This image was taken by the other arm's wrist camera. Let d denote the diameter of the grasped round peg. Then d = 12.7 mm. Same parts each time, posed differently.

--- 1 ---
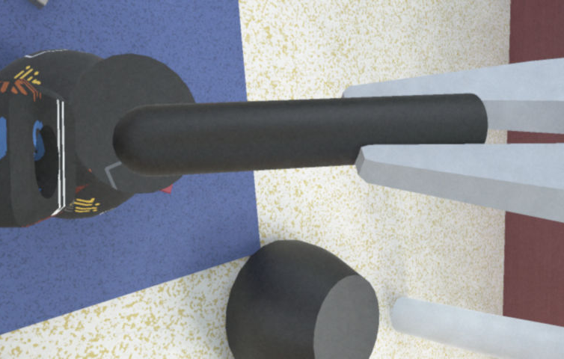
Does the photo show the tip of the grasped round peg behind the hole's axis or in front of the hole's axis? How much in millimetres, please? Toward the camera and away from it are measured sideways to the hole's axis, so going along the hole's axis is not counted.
4.0 mm in front
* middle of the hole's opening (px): (47, 162)
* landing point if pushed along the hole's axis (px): (39, 141)
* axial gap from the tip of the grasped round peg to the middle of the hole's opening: 12.0 mm

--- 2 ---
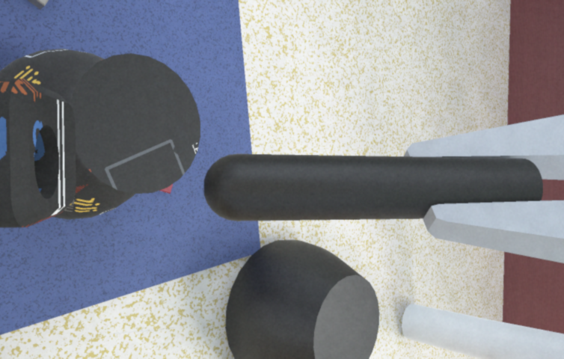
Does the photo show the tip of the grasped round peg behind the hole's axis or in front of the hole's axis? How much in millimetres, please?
2.4 mm in front
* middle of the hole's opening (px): (47, 162)
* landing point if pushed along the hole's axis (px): (43, 187)
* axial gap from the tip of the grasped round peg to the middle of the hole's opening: 27.4 mm

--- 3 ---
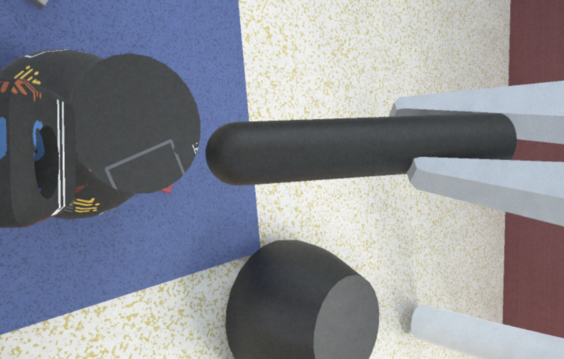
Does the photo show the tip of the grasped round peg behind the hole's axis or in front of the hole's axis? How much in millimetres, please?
1.4 mm behind
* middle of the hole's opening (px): (47, 162)
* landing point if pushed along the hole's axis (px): (50, 153)
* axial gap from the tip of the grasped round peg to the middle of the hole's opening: 27.8 mm

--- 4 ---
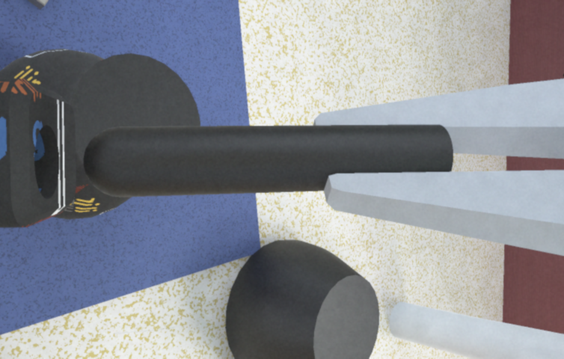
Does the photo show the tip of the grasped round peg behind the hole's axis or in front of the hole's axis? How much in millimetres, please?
2.2 mm in front
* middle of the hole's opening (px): (47, 162)
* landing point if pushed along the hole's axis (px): (43, 162)
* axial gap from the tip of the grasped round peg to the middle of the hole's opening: 6.8 mm

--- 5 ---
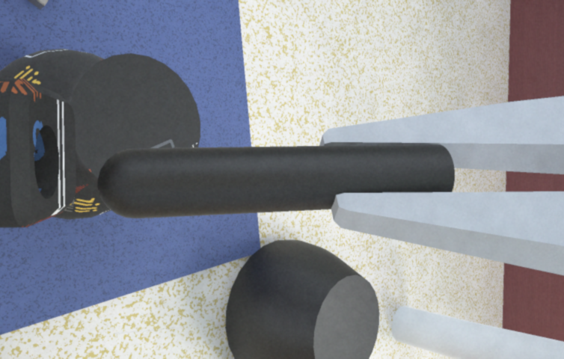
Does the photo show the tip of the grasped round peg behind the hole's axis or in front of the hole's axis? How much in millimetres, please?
2.5 mm in front
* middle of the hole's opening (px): (47, 162)
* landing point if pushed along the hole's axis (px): (43, 184)
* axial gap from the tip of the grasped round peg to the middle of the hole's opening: 9.1 mm

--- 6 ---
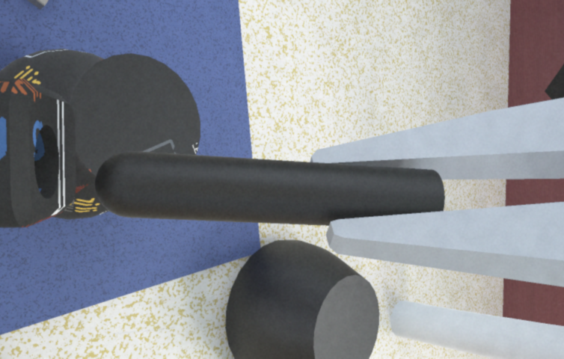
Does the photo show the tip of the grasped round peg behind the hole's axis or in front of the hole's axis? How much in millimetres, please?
2.4 mm behind
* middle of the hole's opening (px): (47, 162)
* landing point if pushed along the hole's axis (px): (52, 182)
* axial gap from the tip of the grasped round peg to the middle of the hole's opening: 7.7 mm

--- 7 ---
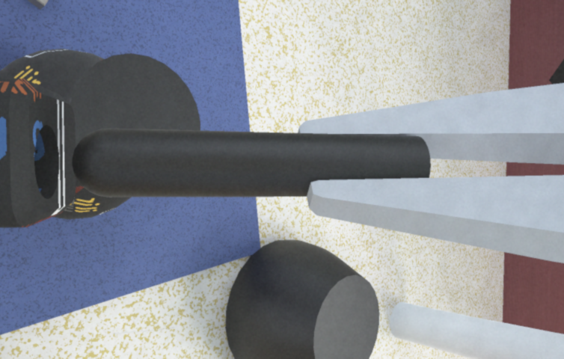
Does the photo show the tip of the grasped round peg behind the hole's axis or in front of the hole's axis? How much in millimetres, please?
0.0 mm
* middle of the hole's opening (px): (47, 162)
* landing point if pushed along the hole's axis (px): (47, 162)
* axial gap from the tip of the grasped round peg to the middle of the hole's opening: 4.3 mm

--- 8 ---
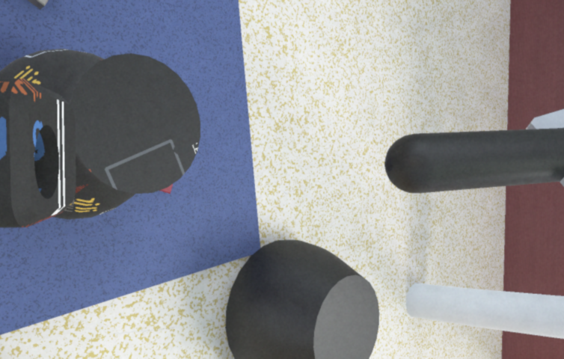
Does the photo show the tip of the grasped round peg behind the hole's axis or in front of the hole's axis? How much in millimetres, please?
0.2 mm behind
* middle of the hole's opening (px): (47, 162)
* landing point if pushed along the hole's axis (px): (48, 161)
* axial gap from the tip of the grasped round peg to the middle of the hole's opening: 65.2 mm
